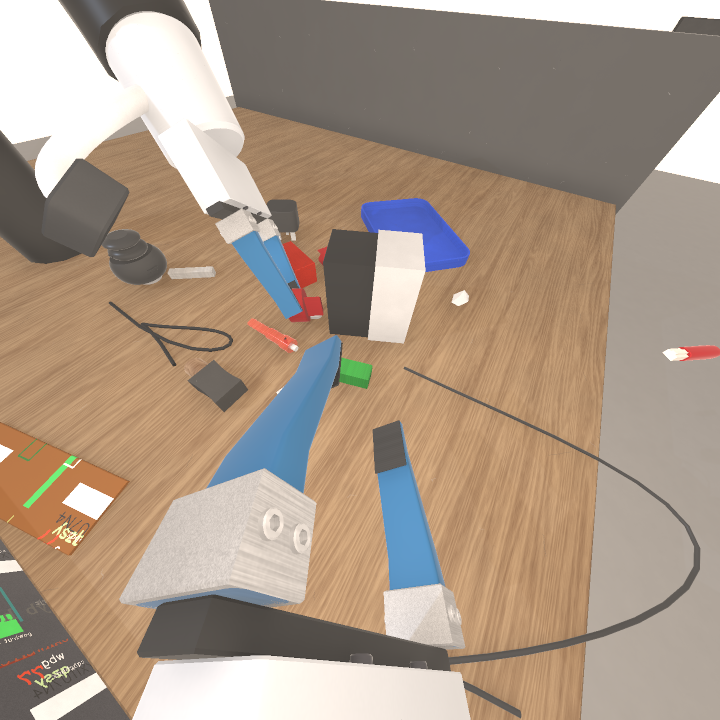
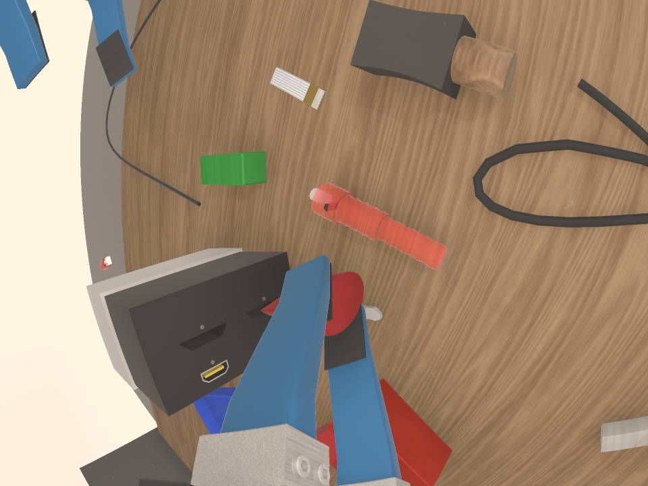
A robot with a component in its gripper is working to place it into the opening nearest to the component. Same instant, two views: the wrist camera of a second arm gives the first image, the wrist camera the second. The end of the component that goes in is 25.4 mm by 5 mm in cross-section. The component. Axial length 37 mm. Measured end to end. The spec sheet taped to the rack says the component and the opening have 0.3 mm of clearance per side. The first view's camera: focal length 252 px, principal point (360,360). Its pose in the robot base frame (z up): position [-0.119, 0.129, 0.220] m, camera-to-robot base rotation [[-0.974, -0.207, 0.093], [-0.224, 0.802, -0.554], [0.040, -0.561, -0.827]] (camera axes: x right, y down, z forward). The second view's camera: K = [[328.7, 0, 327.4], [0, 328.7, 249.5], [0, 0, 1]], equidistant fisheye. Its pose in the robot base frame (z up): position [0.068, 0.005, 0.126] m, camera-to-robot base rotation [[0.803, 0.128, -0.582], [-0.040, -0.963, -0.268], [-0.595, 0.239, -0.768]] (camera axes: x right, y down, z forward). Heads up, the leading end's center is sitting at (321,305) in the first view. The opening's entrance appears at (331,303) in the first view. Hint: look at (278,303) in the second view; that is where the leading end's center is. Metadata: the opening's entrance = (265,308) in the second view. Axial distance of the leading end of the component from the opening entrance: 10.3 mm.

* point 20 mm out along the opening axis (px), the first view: (313,301)
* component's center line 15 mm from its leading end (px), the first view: (308,305)
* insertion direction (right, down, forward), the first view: [1.00, 0.10, -0.02]
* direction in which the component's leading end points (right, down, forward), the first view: [1.00, -0.03, -0.05]
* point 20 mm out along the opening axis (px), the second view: (293,313)
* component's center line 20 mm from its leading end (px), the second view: (310,302)
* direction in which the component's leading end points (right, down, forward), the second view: [-0.83, 0.11, 0.55]
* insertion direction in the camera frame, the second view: [-0.79, 0.00, 0.61]
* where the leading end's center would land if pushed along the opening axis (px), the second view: (264,301)
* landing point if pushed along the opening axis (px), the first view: (331,305)
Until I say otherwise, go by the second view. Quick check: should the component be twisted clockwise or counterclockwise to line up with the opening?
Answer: clockwise
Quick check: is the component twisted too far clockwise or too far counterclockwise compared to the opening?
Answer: counterclockwise
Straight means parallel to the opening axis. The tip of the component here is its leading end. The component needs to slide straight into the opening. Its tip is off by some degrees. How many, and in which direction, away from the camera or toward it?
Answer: 2.6 degrees, toward the camera.
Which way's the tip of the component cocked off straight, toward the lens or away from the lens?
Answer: Toward
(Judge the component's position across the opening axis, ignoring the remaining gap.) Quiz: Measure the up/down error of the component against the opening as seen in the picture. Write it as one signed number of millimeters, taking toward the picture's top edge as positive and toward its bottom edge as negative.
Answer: +3.6 mm
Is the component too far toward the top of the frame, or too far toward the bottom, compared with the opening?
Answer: Too far toward the top
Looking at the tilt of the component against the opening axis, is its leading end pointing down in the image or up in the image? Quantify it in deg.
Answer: 7.3° down
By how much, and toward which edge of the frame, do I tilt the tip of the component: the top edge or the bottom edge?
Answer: 7.3° toward the top edge
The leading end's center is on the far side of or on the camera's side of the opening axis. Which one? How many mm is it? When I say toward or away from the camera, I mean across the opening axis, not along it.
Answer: 1.9 mm to the camera's side
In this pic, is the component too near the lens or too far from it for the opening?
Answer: Too near
